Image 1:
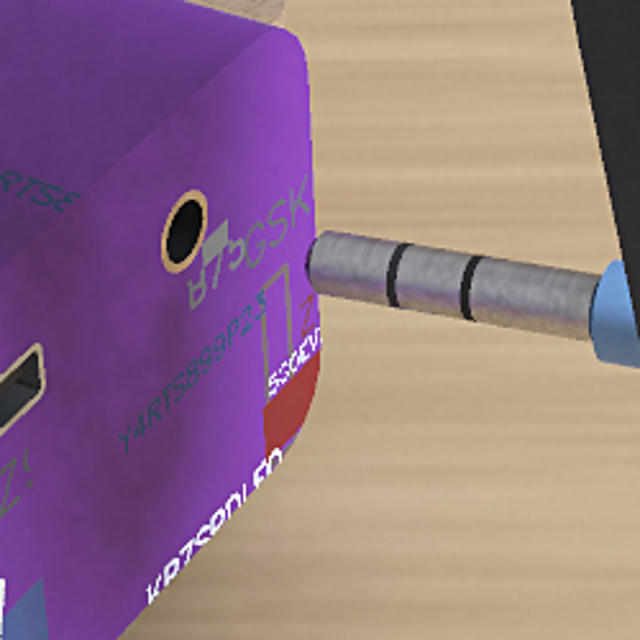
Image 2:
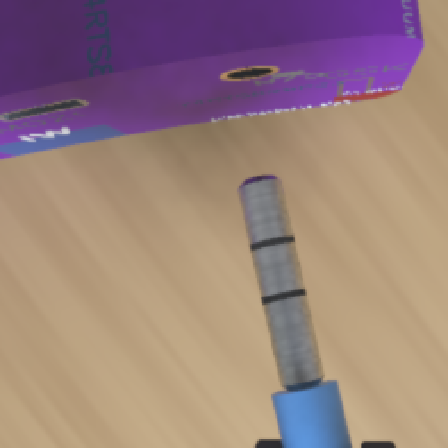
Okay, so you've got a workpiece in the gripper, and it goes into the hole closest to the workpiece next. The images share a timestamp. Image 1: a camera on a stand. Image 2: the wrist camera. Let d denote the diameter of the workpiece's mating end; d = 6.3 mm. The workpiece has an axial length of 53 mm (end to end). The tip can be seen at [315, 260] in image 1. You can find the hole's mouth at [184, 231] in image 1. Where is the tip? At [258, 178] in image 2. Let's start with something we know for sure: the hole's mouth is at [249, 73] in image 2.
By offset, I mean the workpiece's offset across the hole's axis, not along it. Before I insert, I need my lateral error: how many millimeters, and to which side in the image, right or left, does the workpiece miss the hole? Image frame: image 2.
0.7 mm, left
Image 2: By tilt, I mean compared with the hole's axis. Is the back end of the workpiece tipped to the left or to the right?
right
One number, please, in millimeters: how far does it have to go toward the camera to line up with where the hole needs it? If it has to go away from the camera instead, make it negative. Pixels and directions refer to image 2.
-2.2 mm
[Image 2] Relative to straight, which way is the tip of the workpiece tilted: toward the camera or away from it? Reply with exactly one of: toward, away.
away
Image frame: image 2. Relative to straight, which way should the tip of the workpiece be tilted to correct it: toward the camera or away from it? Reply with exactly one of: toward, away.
toward
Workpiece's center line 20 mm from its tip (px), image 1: [508, 293]
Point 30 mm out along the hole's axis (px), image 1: [449, 320]
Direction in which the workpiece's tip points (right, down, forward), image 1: [-0.82, -0.10, 0.56]
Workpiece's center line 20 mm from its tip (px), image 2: [288, 317]
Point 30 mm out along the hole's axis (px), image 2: [275, 277]
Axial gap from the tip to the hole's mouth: 15.7 mm
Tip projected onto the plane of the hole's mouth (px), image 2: [244, 70]
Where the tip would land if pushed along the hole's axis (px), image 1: [180, 215]
